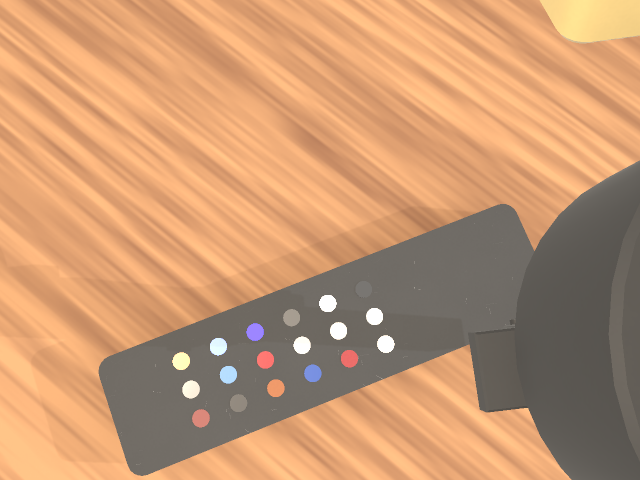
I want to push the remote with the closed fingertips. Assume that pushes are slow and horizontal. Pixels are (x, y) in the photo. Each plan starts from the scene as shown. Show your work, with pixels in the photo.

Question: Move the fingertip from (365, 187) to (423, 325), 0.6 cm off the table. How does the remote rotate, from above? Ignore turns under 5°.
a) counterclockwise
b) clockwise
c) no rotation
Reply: Center of mass: (329, 334)
Looking along the push, its line passes 4.0 cm left of the center of mass.
Pushing on the left turns it clockwise.
Answer: b

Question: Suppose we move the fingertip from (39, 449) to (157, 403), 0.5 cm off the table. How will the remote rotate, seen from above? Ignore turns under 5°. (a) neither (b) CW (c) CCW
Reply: Center of mass: (329, 334)
The line of the push goes through the center of mass.
That leaves almost no lever to turn it.
Answer: a

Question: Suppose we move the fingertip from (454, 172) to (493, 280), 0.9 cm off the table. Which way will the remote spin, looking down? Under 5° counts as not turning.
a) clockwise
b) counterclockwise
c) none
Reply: Center of mass: (329, 334)
Looking along the push, its line passes 7.5 cm left of the center of mass.
Pushing on the left turns it clockwise.
Answer: a

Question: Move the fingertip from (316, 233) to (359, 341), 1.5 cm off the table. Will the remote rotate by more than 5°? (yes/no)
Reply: Center of mass: (329, 334)
Looking along the push, its line passes 1.1 cm left of the center of mass.
Pushing on the left turns it clockwise.
Answer: yes

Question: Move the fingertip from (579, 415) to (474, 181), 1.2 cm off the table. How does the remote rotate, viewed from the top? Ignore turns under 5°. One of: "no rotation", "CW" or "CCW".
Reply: Center of mass: (329, 334)
Looking along the push, its line passes 8.5 cm right of the center of mass.
Pushing on the right turns it counterclockwise.
Answer: CCW

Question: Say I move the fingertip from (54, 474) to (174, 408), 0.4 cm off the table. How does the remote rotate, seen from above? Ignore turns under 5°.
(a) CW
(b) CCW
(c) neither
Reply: Center of mass: (329, 334)
Looking along the push, its line passes 0.4 cm left of the center of mass.
That leaves almost no lever to turn it.
Answer: c
